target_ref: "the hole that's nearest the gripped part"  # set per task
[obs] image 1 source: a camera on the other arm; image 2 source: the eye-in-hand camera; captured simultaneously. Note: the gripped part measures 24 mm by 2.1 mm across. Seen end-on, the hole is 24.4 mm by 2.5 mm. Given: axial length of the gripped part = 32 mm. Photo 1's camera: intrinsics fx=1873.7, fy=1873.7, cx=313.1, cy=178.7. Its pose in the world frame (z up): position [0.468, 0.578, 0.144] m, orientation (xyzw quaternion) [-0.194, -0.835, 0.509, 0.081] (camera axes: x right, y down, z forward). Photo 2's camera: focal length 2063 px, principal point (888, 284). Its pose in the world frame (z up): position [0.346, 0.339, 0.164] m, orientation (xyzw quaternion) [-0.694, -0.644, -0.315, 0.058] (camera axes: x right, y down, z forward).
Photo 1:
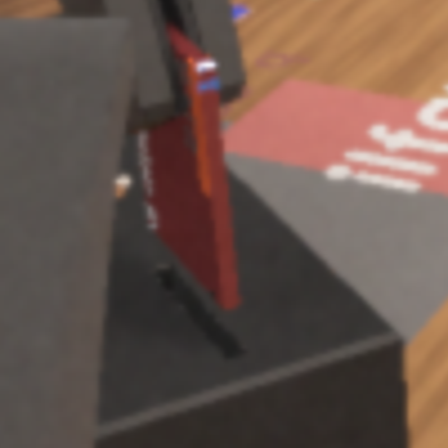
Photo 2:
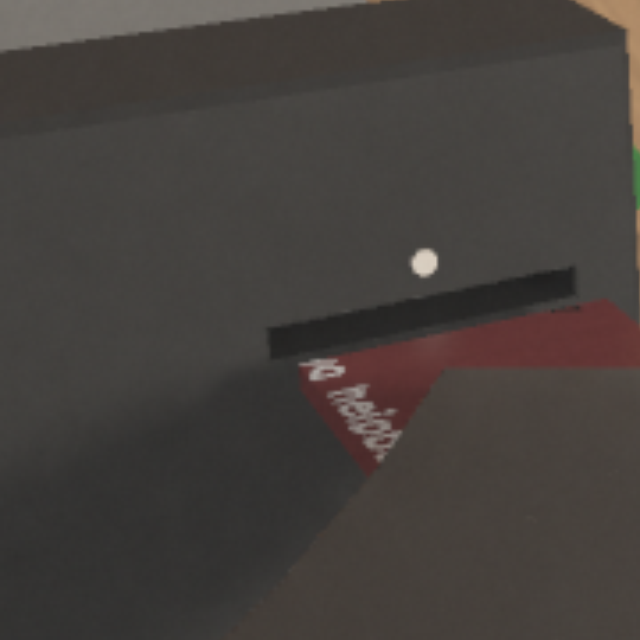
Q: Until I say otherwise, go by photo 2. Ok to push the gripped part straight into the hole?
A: Yes. It's lined up and straight, so push it straight in.
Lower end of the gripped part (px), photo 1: (192, 265)
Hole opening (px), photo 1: (197, 309)
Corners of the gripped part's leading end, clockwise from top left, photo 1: (149, 227), (164, 222), (239, 306), (223, 311)
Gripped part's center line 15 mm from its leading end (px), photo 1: (180, 158)
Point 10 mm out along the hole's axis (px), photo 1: (189, 240)
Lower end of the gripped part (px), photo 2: (458, 342)
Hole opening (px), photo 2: (428, 312)
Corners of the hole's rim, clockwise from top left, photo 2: (268, 330), (574, 267), (576, 296), (271, 361)
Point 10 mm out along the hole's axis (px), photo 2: (473, 358)
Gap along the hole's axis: 6.5 mm
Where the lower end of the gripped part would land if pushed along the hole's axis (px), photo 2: (429, 312)
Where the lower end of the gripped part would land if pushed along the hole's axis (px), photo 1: (197, 310)
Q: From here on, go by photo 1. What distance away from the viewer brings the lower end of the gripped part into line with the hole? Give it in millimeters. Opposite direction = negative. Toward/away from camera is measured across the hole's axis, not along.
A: 0.1
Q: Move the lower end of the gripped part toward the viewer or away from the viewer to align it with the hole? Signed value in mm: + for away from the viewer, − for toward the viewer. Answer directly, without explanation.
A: 0.1
